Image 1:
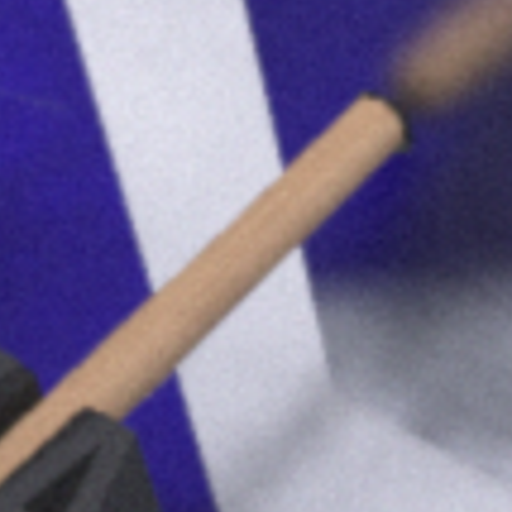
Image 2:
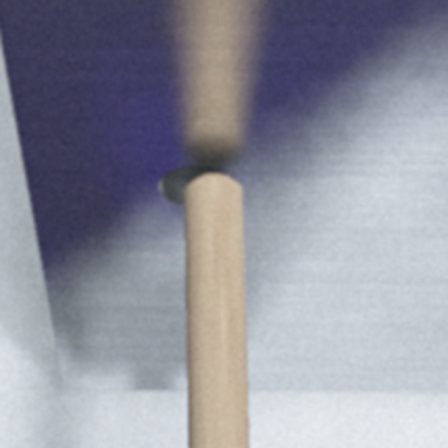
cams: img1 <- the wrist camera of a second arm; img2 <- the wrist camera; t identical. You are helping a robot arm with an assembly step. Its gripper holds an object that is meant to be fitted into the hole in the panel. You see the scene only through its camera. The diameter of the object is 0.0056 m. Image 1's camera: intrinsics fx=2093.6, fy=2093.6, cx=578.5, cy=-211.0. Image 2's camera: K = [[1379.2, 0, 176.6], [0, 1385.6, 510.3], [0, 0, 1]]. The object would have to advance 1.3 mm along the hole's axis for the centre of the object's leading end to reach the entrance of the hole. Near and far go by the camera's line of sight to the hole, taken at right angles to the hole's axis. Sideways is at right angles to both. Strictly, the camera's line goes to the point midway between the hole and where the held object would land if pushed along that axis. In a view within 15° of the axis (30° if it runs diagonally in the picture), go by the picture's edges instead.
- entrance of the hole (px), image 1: x=384, y=122
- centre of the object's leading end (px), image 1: x=385, y=117
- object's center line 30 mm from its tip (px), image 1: x=156, y=339
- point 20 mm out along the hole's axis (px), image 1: x=235, y=256
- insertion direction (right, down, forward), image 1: [0.59, -0.48, 0.65]
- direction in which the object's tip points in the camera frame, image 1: [0.57, -0.51, 0.64]
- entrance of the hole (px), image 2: x=195, y=186
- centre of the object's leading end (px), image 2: x=213, y=184
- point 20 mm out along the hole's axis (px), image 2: x=194, y=372
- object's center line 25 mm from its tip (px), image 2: x=218, y=428
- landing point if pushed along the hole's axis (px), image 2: x=213, y=172
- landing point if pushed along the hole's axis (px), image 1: x=394, y=108

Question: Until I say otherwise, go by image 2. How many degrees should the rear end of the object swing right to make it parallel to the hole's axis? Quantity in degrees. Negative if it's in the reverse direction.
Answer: -1.1

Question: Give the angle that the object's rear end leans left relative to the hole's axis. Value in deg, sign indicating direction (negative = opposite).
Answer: -1.1

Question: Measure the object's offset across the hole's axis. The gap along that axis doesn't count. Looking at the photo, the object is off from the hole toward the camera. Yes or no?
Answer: Yes

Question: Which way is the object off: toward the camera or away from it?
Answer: Toward the camera, 2.4 mm.

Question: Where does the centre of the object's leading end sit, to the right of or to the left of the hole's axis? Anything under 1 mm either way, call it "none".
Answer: right

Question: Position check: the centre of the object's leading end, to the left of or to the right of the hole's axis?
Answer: right

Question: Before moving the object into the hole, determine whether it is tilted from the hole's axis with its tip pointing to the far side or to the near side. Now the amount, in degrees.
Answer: near side, 1.8 degrees
